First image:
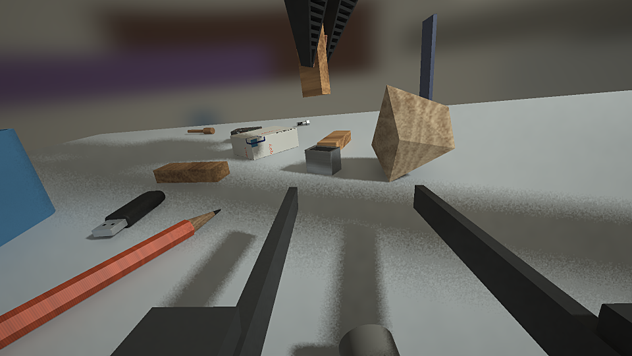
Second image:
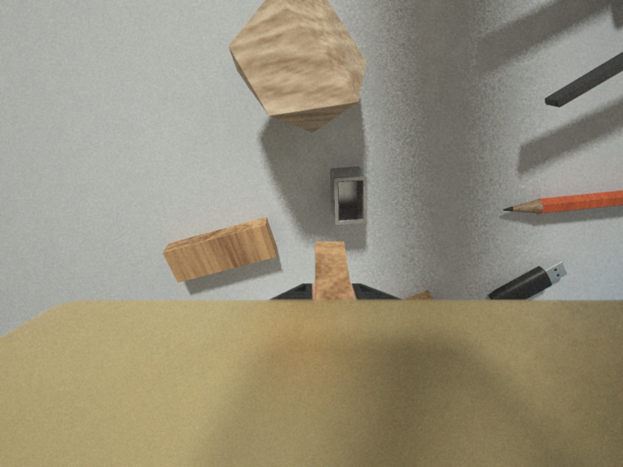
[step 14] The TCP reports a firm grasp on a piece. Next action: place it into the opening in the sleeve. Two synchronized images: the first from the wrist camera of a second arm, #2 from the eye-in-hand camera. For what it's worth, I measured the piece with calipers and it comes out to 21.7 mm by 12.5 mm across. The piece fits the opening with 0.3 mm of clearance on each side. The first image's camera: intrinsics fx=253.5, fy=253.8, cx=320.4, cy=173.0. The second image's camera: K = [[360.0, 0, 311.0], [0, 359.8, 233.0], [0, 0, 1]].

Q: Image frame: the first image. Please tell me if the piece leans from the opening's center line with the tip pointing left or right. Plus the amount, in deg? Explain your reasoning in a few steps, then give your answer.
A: Tip at (316,95)
20 mm back along its center line: (313,71)
If it were straight, that would be at (314,71)
The difference has a component of 0.7 px left
At about 1.15 px/mm, that's 0.7 / 1.15 = 0.6 mm
Its tail end leans asin(0.6 / 20) = 2° that way, so its tip points right
Final answer: Right, 2 deg
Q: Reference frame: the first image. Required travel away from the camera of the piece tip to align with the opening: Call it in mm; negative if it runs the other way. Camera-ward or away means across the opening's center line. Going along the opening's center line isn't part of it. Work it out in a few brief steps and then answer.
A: The first image: tip at (316,95), opening at (322,148)
The second image: tip at (329,262), opening at (350,201)
Let g be the gap along the axis, d the offset away from the first image's camera, and s the offset to the right in the first image
s ≈ -0.6 mm
In the first image it looks 47.2 mm out along the axis: 0.97 g + 0.25 d = 47.2
In the second image it looks -20.0 mm across the axis (right is positive): -0.98 d - 0.2 s = -20.0
Solving: g = 43.4 mm, d = 20.5 mm
Final answer: -20.5
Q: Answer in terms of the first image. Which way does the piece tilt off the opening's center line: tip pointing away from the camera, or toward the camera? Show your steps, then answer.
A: If it were straight, the piece would be seen about 87° from end-on
It's seen about 92° from end-on
Its tail end leans 92 - 87 = 5° away from the camera, so its tip points toward the camera
Final answer: Toward
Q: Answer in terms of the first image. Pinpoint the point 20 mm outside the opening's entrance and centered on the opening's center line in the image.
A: (320,125)
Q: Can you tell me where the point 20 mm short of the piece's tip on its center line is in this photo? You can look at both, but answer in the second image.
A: (331,290)
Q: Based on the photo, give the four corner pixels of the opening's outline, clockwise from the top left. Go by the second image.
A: (338,182), (362,180), (362,219), (339,220)
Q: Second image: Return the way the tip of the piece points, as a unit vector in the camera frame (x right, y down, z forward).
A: [0.00, -0.50, 0.87]
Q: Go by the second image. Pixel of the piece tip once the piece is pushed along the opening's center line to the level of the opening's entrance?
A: (321,223)
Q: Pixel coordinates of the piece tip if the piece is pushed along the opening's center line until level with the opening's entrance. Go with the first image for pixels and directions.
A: (321,143)
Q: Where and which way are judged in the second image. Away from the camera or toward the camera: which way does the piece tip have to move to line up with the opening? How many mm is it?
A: Toward, 7.2 mm
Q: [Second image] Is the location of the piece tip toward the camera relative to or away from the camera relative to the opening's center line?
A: Away
